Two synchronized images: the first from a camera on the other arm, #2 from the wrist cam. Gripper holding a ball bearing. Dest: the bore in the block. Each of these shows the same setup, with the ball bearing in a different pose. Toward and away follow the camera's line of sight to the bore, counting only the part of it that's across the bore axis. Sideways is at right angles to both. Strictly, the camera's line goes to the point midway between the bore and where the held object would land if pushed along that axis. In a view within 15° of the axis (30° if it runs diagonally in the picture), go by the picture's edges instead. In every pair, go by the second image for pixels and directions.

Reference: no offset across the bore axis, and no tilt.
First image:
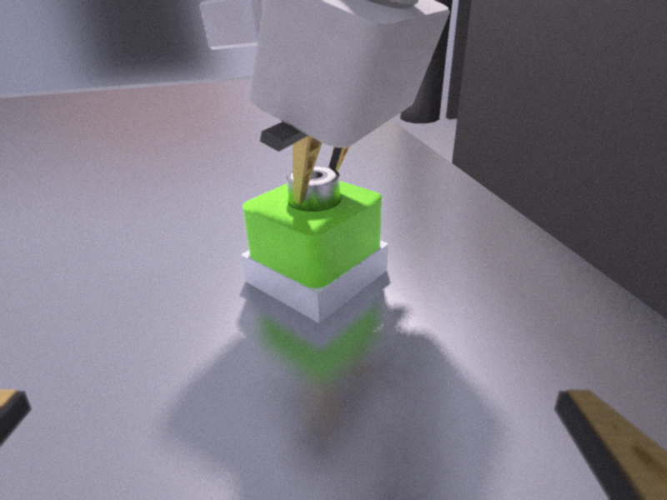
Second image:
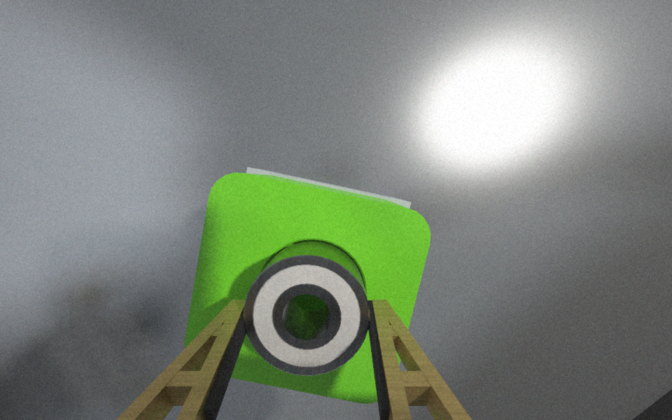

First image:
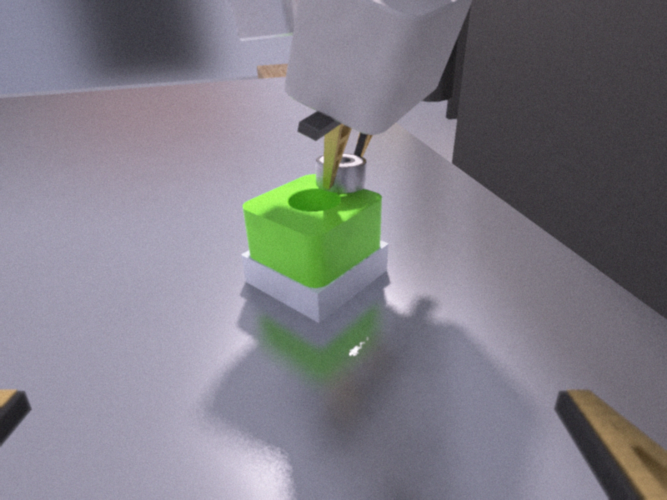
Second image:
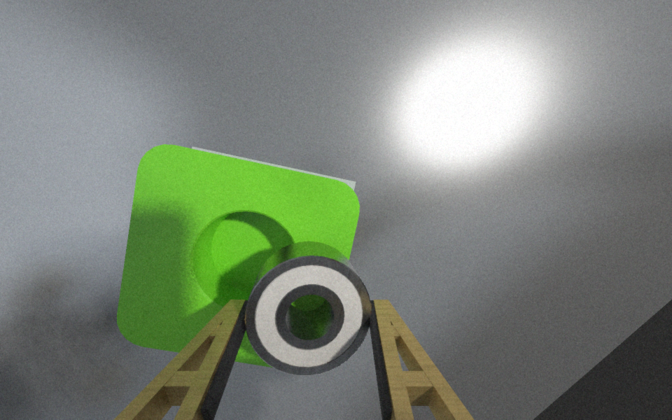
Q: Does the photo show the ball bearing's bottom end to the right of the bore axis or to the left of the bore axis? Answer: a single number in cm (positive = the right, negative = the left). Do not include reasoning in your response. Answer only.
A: 2.1
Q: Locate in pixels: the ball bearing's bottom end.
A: (307, 292)
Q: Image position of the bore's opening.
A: (245, 263)
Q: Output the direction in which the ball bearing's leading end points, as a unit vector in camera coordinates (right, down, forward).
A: [-0.14, -0.12, 0.98]
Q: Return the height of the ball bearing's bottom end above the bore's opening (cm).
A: 0.4 cm

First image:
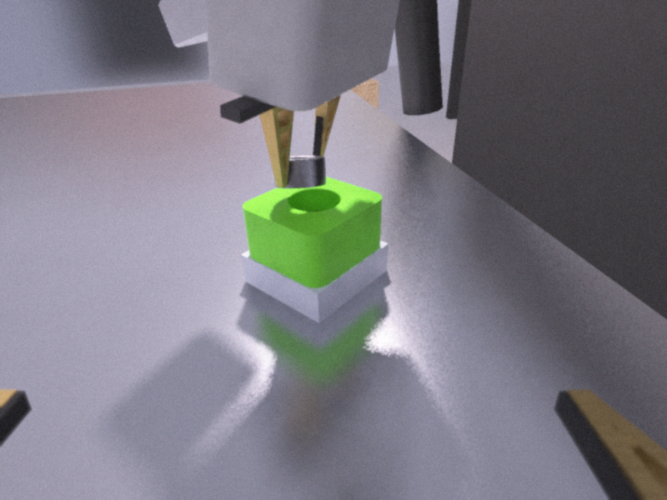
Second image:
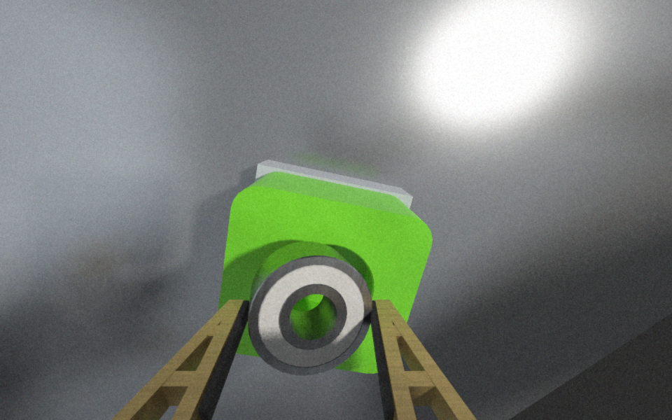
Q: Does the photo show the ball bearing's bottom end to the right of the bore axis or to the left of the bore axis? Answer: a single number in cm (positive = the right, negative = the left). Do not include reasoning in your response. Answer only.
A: -0.7
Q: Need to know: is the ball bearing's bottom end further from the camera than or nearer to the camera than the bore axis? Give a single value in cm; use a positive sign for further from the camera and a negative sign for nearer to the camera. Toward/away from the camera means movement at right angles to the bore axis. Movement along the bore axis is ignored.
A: -0.5
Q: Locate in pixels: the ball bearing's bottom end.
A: (304, 292)
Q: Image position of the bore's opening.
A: (326, 288)
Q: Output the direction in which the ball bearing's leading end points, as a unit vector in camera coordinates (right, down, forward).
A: [-0.25, -0.12, 0.96]
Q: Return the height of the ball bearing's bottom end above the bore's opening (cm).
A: 1.2 cm

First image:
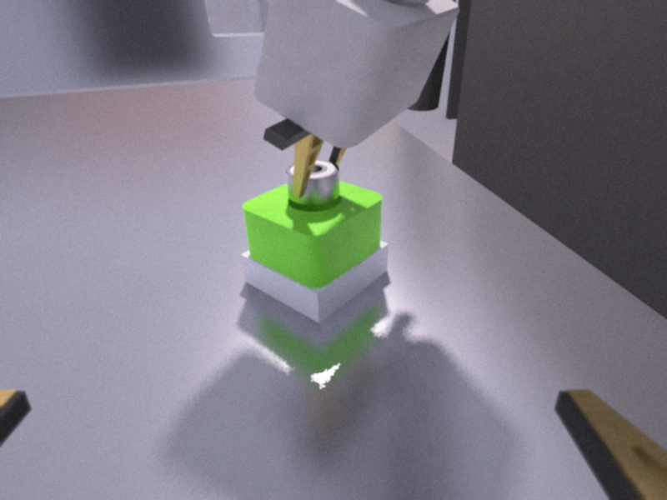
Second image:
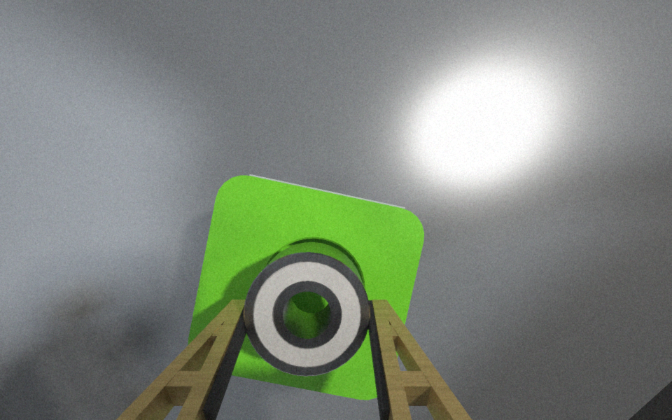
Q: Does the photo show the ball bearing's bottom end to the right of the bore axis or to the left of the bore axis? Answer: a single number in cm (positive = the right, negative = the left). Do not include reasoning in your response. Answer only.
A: 0.0
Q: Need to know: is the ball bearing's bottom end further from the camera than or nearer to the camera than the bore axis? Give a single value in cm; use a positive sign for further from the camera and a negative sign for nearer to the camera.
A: 0.0
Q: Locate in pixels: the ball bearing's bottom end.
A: (311, 293)
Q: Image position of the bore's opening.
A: (312, 289)
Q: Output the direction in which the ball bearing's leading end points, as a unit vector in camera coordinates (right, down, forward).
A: [-0.02, -0.05, 1.00]
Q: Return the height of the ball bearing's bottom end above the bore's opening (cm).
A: 0.4 cm

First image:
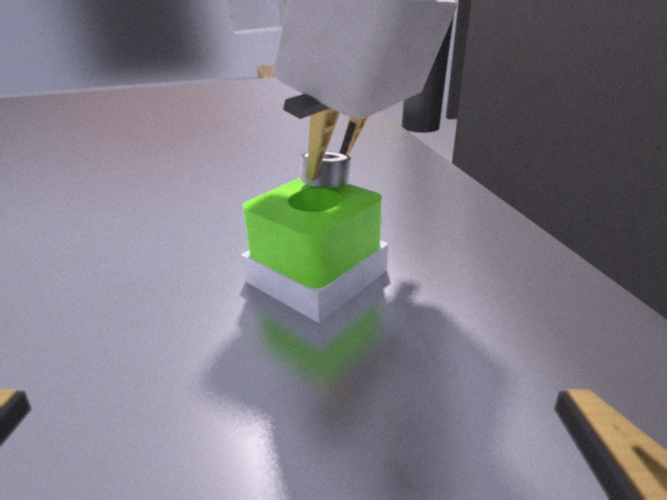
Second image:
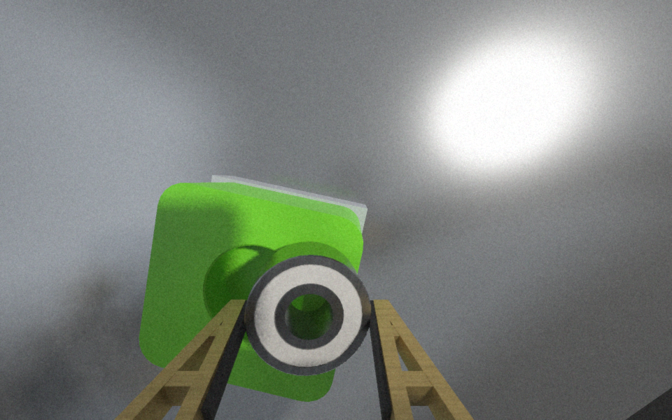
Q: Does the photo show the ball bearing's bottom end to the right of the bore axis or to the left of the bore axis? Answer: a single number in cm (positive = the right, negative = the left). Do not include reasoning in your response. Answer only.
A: 1.9
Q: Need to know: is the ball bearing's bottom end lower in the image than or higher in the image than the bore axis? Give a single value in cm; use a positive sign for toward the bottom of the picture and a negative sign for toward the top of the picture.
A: -0.3
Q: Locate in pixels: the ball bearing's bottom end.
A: (308, 292)
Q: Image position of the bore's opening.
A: (252, 294)
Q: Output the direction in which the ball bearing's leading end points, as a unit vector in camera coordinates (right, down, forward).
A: [-0.12, -0.10, 0.99]
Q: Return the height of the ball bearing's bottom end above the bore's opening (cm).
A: 0.5 cm
